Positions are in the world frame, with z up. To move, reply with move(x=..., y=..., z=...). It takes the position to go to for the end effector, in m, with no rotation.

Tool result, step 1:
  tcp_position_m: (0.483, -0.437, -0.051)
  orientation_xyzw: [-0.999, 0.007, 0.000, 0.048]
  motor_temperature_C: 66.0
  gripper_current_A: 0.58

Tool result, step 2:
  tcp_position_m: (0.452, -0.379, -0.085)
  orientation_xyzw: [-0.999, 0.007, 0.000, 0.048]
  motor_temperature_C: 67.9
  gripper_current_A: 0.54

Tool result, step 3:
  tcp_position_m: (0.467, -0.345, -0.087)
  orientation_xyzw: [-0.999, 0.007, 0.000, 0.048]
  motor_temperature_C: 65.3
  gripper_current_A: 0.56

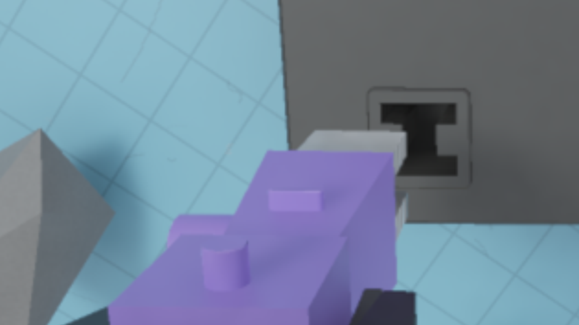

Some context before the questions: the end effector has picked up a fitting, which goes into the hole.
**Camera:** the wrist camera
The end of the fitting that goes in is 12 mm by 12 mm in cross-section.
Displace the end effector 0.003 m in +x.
move(x=0.470, y=-0.345, z=-0.087)
